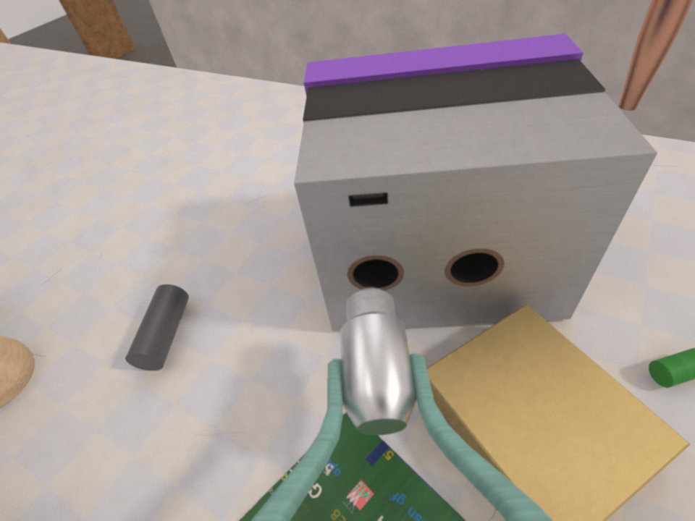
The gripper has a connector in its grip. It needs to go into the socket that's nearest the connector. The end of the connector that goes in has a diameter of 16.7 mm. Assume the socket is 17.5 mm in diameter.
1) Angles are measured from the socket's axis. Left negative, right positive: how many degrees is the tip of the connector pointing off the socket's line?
-3°
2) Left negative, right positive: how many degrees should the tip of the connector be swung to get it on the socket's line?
3°
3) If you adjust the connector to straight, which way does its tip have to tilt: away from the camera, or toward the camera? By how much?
Away from the camera, 2 degrees
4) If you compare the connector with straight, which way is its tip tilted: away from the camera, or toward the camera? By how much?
Toward the camera, 2 degrees
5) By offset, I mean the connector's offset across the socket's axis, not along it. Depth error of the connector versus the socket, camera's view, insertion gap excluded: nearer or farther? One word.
nearer
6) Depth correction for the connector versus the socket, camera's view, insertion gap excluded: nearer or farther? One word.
farther
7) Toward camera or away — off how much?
2 mm toward the camera.
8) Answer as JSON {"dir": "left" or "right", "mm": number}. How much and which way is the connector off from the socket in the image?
{"dir": "left", "mm": 3}
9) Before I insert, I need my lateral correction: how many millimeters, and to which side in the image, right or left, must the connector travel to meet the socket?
3 mm, right
